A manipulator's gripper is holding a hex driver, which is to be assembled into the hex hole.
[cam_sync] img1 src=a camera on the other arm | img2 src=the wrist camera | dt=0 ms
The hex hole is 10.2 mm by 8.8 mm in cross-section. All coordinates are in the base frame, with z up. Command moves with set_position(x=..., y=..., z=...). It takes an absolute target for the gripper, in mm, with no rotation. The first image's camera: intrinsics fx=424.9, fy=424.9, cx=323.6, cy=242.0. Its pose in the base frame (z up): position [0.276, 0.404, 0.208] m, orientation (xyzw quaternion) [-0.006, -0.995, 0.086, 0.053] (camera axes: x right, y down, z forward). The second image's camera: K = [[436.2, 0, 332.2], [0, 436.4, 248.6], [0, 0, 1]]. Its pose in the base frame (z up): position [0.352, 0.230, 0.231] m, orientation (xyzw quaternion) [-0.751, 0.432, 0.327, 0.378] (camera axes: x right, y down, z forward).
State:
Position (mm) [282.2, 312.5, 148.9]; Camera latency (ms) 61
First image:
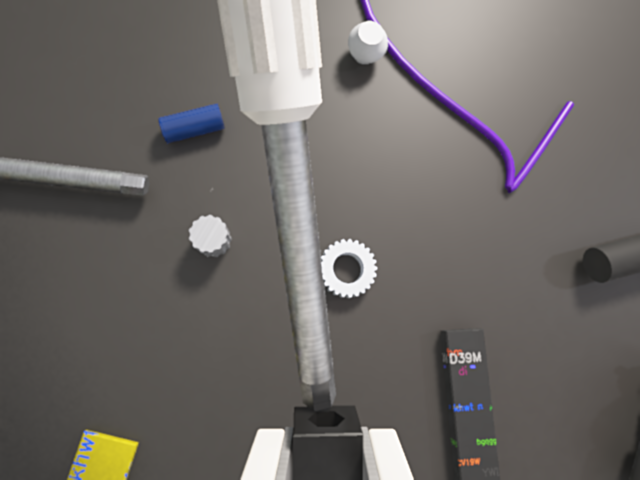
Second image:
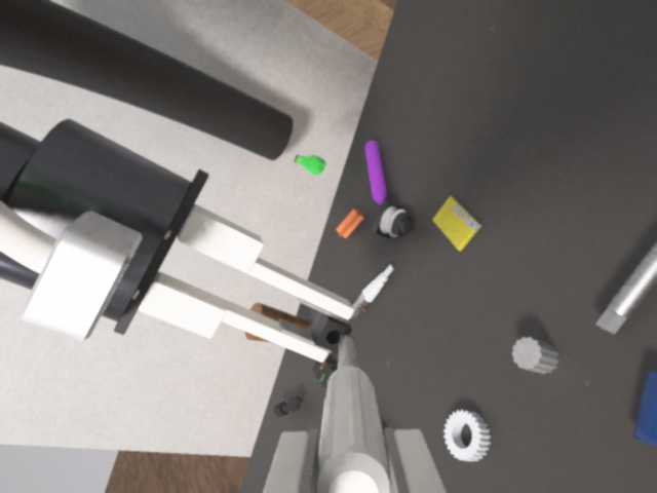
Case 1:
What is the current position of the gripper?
[282.2, 312.5, 148.9]

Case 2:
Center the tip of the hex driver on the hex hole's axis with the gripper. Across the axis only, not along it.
set_position(x=281.2, y=314.4, z=156.9)

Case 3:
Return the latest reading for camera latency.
61 ms
